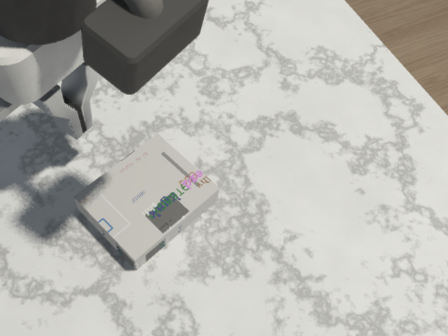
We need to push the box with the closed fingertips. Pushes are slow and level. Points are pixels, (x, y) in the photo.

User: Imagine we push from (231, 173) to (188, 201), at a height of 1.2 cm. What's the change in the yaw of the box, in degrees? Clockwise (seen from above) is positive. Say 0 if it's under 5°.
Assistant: 12
